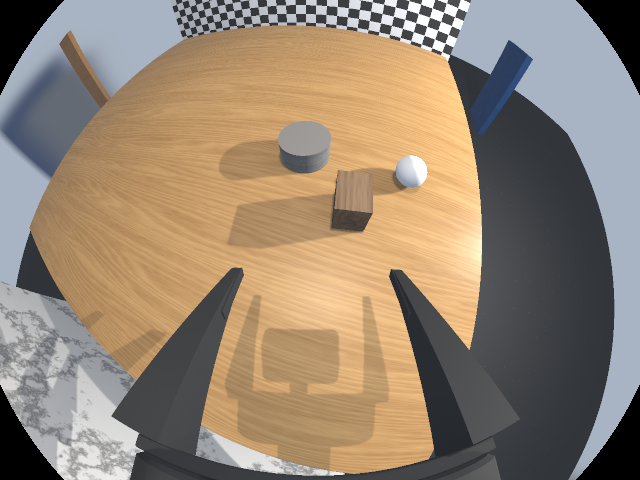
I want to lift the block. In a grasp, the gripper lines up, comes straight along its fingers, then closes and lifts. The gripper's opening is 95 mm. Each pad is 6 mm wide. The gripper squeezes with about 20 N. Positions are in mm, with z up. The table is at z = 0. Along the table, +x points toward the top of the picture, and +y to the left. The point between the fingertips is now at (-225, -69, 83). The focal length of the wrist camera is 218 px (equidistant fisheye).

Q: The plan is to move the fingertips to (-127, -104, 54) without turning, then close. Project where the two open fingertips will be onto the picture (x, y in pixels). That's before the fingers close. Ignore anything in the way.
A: (303, 173) and (401, 178)

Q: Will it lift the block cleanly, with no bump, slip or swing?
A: No

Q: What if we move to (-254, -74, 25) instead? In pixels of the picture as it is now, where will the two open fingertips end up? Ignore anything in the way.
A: (267, 317) and (376, 317)

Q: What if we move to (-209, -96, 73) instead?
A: (287, 253) and (417, 253)
